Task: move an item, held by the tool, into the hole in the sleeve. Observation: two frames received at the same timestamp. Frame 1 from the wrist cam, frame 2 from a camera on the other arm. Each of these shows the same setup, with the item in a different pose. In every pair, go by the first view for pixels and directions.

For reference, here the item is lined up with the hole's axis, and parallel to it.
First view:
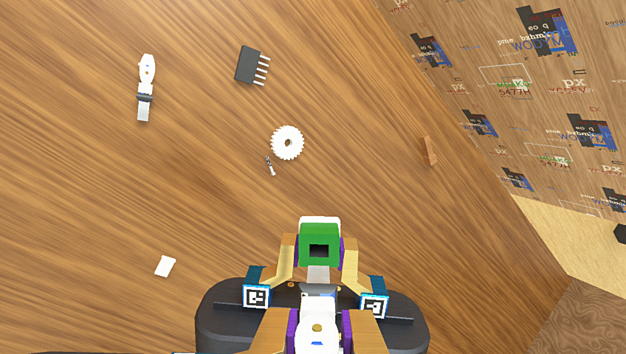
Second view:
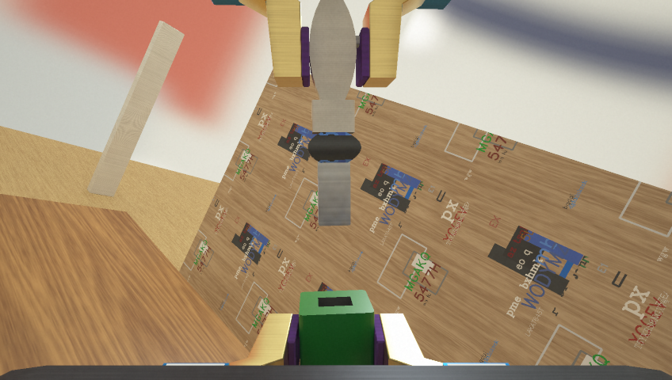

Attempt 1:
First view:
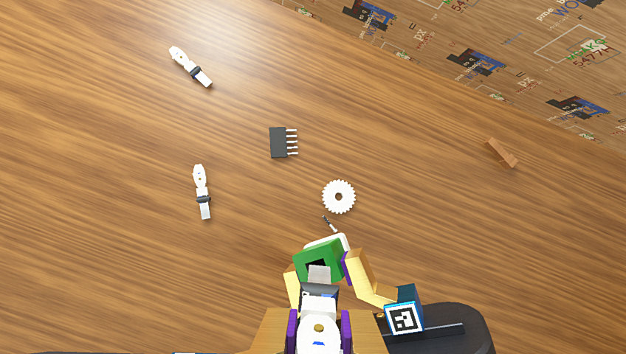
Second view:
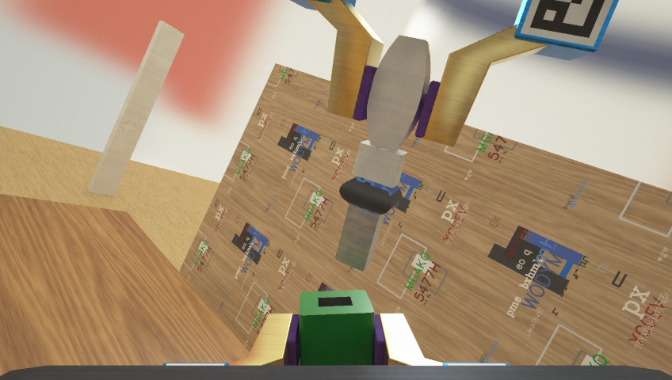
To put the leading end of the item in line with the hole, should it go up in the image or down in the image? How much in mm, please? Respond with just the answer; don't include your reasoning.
down, 2 mm
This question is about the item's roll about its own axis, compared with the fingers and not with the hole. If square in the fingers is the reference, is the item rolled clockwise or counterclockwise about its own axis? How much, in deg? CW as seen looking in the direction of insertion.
clockwise, 5 deg
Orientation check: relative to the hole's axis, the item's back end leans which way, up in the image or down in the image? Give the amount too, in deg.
down, 10 deg
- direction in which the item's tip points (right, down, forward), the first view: [0.03, -0.18, 0.98]
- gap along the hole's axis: 14 mm

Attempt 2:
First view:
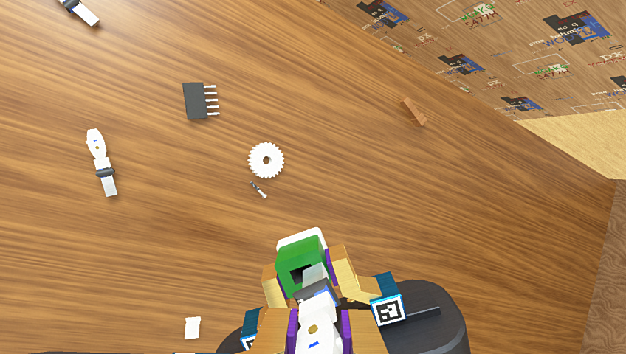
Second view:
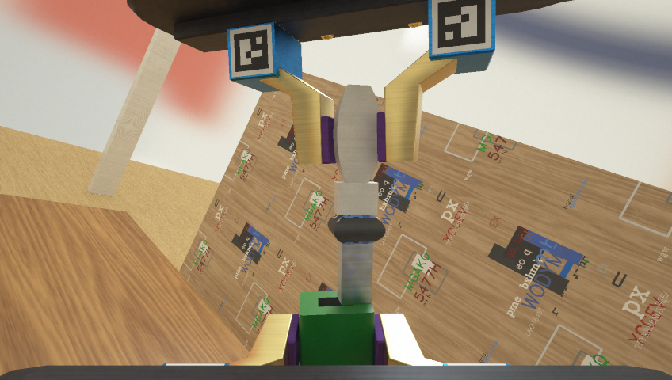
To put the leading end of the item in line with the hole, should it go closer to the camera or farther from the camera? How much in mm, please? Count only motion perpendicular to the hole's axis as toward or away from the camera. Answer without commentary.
farther, 2 mm
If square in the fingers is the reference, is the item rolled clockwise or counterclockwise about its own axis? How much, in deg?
counterclockwise, 27 deg
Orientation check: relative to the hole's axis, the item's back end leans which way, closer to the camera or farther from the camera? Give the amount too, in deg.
0 deg
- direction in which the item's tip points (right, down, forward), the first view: [-0.02, -0.18, 0.98]
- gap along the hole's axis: 0 mm

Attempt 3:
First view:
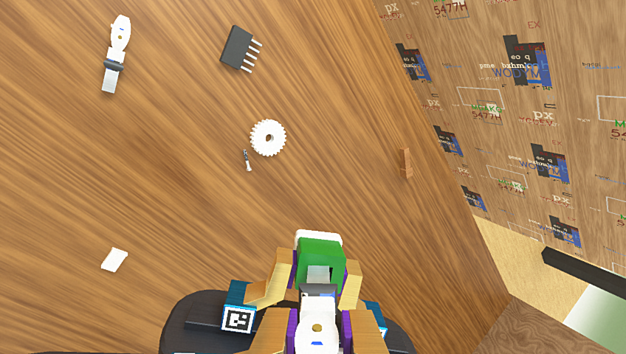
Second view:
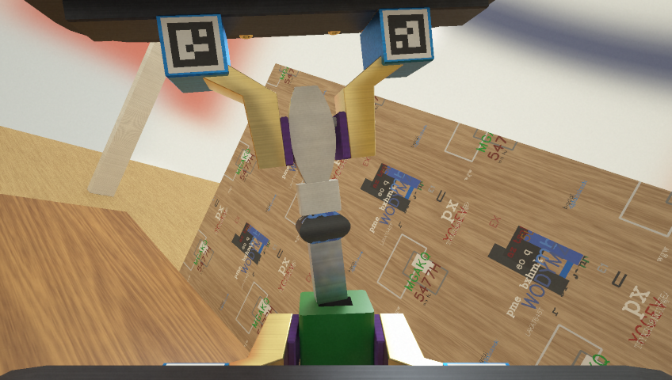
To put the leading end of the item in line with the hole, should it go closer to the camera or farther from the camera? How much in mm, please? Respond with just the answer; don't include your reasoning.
farther, 2 mm
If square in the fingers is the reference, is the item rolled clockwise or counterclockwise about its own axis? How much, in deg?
0 deg
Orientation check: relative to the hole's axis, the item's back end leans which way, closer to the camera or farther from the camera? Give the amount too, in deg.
closer, 2 deg
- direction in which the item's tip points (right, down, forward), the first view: [0.03, -0.18, 0.98]
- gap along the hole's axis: 1 mm

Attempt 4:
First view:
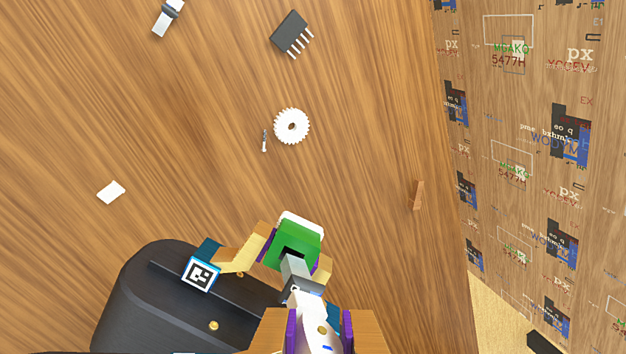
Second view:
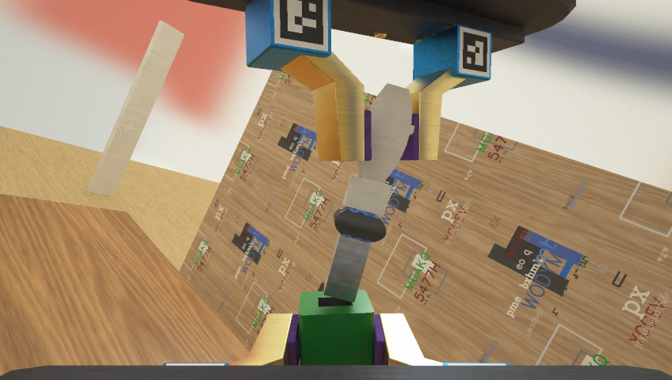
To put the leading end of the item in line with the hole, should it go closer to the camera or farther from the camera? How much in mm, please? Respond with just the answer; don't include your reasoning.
closer, 1 mm
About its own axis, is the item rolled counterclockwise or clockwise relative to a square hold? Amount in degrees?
clockwise, 28 deg
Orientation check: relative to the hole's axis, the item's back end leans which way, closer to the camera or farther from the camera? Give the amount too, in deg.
farther, 4 deg
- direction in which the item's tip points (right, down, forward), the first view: [-0.22, -0.30, 0.93]
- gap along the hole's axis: 3 mm

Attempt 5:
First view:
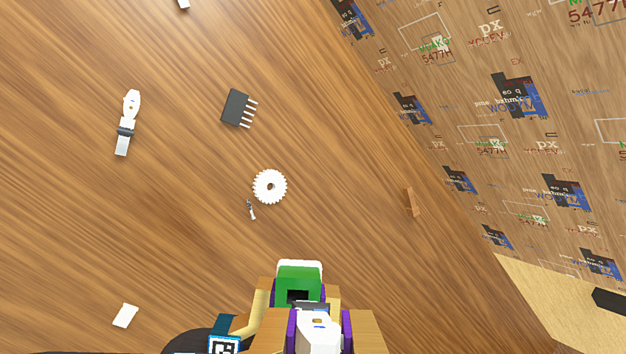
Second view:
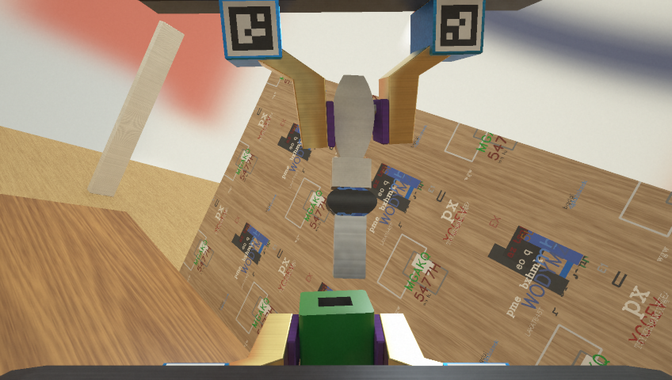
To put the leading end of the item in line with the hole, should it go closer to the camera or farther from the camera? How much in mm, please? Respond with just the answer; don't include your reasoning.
closer, 2 mm
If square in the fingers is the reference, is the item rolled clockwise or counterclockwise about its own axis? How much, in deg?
clockwise, 3 deg
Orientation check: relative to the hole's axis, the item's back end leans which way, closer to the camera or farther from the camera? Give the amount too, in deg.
closer, 13 deg
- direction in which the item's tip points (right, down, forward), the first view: [-0.09, 0.20, 0.98]
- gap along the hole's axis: 9 mm
